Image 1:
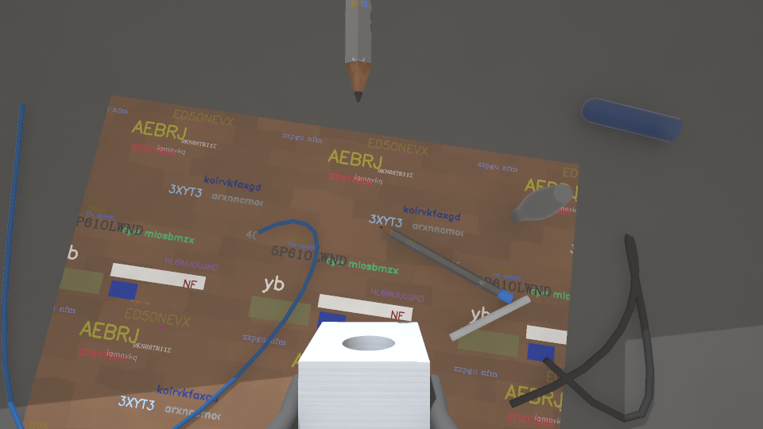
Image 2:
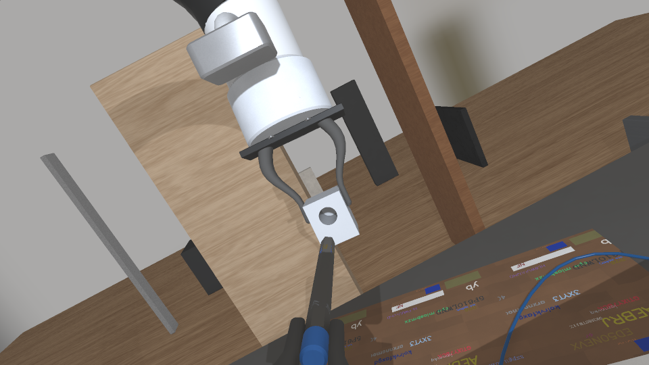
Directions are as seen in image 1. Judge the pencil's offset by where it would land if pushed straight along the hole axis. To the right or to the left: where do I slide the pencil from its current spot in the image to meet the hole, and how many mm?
To the right, 3.2 mm
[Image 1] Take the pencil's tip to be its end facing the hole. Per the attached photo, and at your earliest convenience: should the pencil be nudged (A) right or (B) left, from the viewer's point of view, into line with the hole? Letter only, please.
A
